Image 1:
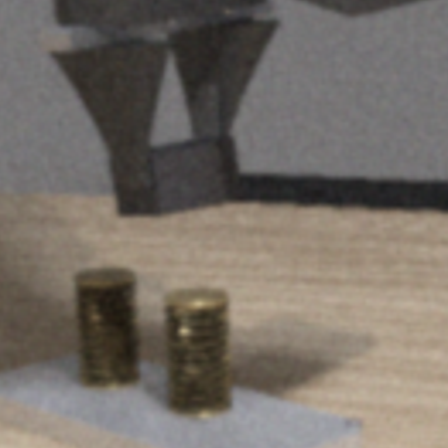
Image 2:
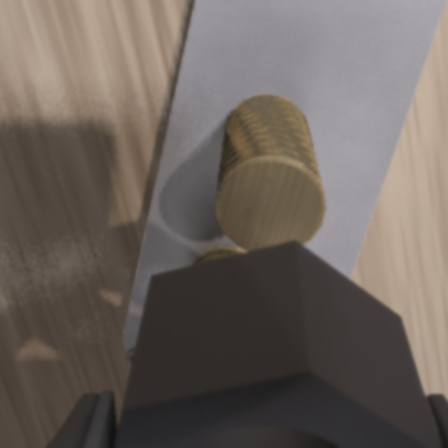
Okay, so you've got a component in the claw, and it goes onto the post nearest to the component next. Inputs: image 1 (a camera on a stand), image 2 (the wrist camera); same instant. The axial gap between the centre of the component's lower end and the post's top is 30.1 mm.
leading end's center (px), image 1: (181, 206)
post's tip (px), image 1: (196, 294)
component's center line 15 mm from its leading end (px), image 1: (174, 162)
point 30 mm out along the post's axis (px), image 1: (193, 209)
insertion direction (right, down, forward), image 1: [0.03, 0.95, 0.32]
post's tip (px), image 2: (270, 209)
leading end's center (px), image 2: (261, 344)
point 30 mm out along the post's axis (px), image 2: (276, 311)
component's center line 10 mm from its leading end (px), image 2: (263, 407)
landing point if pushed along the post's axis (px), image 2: (260, 235)
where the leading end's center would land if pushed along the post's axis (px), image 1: (184, 291)

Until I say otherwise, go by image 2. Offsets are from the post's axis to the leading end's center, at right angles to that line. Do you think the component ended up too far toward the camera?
No

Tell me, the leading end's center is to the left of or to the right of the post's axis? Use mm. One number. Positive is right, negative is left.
-2.4

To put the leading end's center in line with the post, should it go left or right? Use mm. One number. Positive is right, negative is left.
2.4

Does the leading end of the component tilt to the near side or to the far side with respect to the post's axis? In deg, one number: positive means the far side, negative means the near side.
-9
